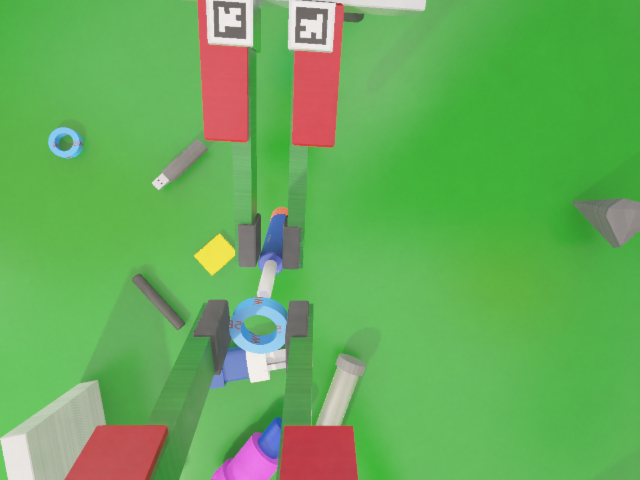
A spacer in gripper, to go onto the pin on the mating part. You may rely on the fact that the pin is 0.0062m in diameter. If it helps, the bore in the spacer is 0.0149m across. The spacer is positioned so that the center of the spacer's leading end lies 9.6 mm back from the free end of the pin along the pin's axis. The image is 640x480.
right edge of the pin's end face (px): [268, 296]

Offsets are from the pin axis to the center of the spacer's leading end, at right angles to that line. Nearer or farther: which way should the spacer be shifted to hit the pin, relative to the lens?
Nearer

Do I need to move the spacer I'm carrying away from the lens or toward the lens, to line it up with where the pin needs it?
I need to move it toward the lens.
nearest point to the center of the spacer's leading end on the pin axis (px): [260, 308]
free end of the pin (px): [263, 295]
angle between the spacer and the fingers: 1°
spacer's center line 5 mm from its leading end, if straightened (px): [259, 328]
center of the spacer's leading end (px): [261, 321]
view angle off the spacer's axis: 37°
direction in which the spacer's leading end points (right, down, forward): [0.00, -0.41, 0.91]
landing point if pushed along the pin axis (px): [264, 307]
